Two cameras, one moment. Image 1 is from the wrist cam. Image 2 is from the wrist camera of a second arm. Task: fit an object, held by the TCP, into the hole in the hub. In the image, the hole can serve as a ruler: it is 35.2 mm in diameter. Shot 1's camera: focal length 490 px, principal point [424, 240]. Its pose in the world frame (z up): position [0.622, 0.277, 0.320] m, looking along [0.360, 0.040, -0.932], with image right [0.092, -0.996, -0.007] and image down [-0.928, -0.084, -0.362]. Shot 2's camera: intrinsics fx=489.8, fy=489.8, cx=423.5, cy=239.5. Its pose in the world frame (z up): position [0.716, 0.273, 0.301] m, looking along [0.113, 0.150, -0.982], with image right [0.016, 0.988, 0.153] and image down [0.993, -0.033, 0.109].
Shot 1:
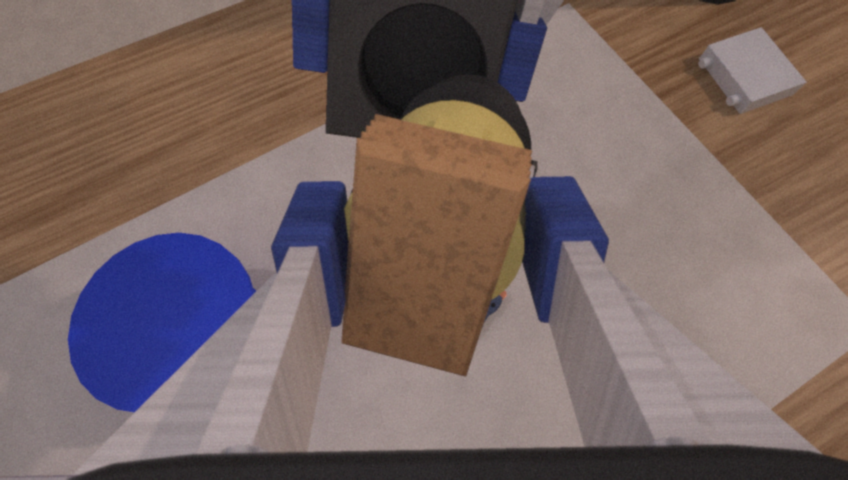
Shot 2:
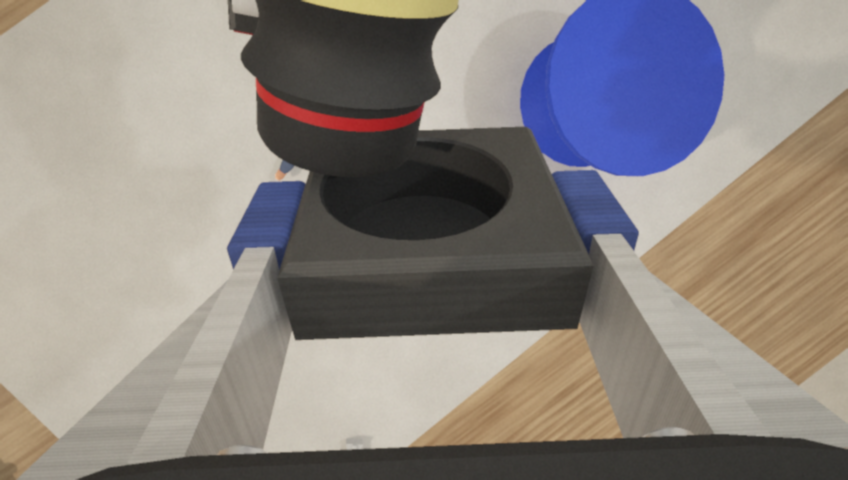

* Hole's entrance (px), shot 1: [422, 73]
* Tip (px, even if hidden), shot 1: [469, 127]
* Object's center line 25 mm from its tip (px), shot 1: [456, 165]
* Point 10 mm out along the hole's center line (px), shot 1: [423, 86]
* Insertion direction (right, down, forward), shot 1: [-0.01, -0.61, 0.79]
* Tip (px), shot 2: [338, 137]
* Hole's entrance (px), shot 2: [416, 180]
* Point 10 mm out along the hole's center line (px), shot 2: [414, 132]
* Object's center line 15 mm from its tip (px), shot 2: [345, 65]
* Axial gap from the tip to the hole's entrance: 3.4 mm
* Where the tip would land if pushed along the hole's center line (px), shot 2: [340, 152]
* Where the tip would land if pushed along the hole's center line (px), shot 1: [468, 122]
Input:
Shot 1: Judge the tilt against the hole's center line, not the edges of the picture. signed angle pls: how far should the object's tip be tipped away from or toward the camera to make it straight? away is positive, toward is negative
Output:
-3.7°
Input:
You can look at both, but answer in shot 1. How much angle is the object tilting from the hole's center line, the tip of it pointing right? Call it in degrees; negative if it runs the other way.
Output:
11.8
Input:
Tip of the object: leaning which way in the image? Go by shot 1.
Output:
Right
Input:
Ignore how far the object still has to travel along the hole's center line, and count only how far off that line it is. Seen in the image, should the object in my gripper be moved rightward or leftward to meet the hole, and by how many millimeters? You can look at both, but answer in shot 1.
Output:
Leftward, 11.3 mm
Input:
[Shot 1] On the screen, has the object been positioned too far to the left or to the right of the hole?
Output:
It has been positioned too far to the right.
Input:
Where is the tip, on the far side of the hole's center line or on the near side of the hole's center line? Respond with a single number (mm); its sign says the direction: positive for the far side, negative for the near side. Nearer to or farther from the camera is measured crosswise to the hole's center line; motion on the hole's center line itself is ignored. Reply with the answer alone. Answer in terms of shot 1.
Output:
16.6
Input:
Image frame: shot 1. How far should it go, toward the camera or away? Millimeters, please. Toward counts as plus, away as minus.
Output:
+16.6 mm
